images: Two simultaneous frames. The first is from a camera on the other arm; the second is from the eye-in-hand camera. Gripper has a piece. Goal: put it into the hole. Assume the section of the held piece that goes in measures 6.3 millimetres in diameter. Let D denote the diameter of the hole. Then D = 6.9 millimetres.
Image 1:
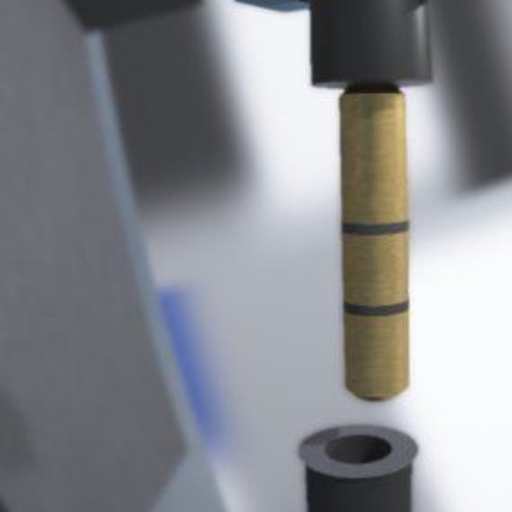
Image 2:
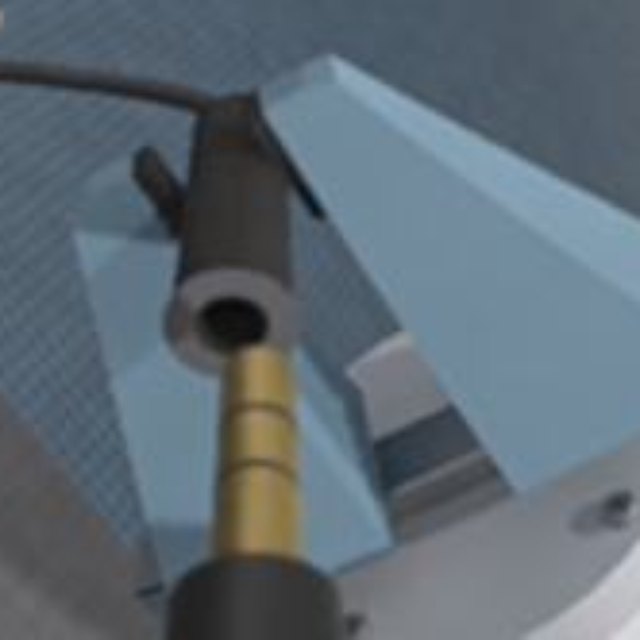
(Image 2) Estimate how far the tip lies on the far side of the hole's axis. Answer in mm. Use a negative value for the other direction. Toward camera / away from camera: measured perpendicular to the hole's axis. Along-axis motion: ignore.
0.2
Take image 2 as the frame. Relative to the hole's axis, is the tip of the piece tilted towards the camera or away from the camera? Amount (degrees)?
0°
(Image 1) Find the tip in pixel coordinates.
(377, 393)
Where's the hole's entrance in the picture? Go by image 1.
(358, 449)
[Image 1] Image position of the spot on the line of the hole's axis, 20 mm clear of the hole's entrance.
(354, 264)
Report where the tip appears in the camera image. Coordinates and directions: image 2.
(257, 371)
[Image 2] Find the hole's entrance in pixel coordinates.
(231, 325)
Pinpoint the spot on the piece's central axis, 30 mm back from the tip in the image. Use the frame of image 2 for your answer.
(254, 610)
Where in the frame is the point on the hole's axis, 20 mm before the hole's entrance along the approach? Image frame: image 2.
(225, 459)
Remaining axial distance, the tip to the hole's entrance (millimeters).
7.0 mm
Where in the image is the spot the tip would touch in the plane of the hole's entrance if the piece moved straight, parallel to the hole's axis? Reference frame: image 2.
(258, 328)
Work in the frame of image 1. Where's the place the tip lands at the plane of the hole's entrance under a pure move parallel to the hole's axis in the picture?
(377, 454)
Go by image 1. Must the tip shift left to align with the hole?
Yes
